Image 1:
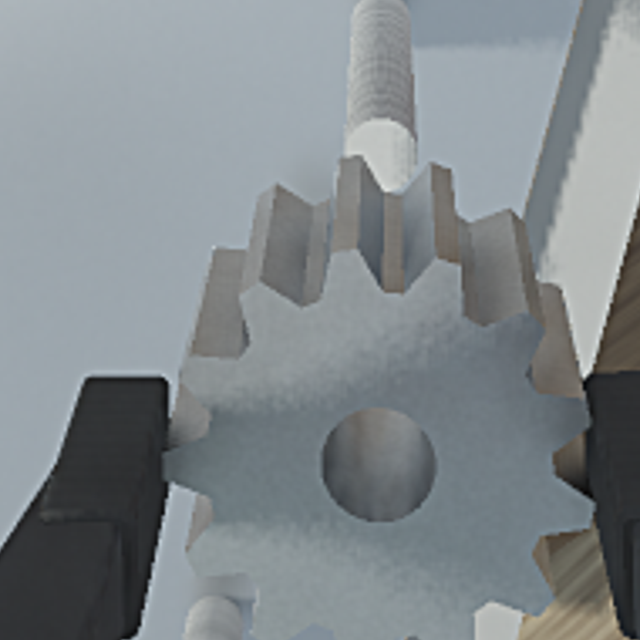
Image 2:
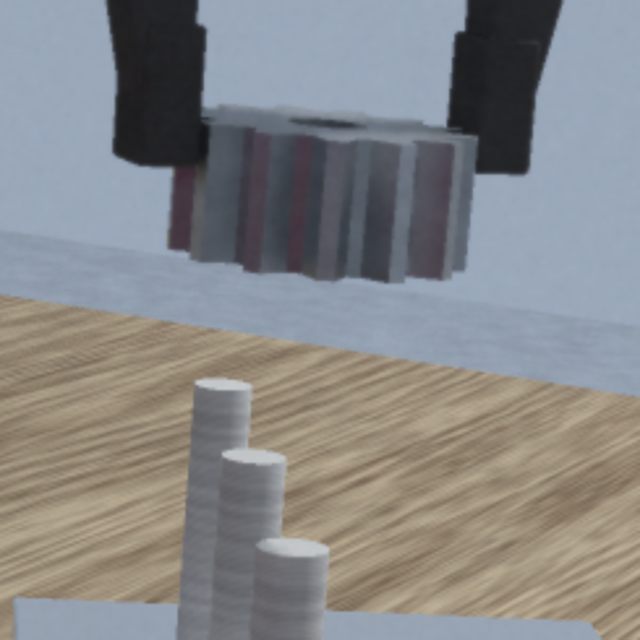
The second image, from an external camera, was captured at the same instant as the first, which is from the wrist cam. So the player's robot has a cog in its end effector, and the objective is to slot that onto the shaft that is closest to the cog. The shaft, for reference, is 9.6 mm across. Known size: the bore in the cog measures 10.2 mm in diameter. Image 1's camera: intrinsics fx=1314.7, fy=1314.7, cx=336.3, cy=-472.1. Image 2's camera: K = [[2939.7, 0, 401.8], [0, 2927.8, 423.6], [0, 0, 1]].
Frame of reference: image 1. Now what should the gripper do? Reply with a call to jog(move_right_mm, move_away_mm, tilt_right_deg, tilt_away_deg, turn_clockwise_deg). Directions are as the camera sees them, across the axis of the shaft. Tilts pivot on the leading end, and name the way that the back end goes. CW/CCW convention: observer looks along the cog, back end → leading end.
jog(0.1, -0.3, 0, 0, 0)
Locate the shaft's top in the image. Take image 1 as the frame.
(381, 155)
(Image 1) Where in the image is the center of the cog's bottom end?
(380, 342)
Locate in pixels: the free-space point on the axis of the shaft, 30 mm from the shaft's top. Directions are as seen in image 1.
(381, 290)
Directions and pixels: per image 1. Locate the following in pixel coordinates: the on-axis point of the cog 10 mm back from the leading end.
(379, 409)
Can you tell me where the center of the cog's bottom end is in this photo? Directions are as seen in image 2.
(316, 257)
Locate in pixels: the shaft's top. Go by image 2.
(293, 547)
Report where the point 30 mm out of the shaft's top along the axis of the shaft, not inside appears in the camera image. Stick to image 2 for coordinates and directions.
(310, 322)
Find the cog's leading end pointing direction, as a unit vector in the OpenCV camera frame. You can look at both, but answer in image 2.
[-0.09, 0.98, 0.20]
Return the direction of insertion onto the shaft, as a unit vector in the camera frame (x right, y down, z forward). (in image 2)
[-0.08, 0.98, 0.21]
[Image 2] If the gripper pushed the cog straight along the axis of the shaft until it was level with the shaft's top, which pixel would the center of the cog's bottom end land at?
(293, 546)
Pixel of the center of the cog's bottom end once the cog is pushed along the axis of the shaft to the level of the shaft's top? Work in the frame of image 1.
(380, 157)
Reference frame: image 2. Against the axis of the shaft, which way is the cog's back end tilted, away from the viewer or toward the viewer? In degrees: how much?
0 deg
